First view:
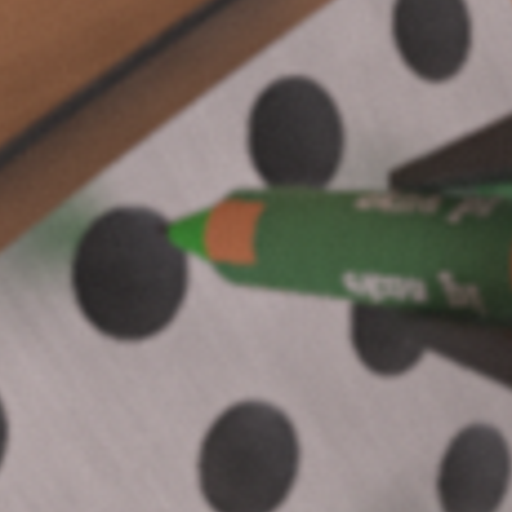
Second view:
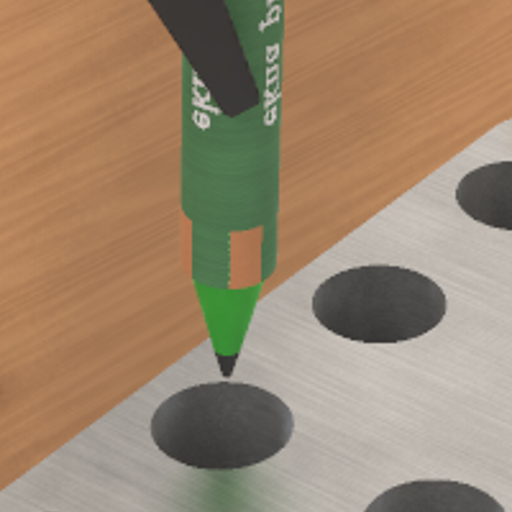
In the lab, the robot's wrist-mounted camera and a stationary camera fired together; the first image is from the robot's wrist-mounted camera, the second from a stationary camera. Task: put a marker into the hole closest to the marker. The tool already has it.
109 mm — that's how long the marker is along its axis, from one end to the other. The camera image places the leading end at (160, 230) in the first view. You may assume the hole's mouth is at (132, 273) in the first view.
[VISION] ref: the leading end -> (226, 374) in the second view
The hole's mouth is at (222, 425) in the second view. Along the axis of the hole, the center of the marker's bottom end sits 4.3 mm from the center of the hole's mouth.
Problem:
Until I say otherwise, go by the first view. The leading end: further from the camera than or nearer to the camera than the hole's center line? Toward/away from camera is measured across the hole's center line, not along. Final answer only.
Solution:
further
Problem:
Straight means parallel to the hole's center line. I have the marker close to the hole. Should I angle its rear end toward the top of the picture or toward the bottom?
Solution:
Top
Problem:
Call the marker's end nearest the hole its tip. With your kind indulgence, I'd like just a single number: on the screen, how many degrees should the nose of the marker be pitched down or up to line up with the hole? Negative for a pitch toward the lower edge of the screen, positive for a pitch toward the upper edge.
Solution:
-1.9°
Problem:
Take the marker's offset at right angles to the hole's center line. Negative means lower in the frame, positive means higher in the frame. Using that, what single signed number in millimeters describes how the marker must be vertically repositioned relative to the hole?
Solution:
-7.4 mm
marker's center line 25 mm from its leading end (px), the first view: (254, 237)
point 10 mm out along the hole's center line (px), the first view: (164, 275)
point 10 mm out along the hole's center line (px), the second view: (220, 375)
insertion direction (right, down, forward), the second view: [-0.03, 0.82, 0.57]
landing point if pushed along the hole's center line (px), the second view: (227, 395)
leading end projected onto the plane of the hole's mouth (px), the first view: (147, 229)
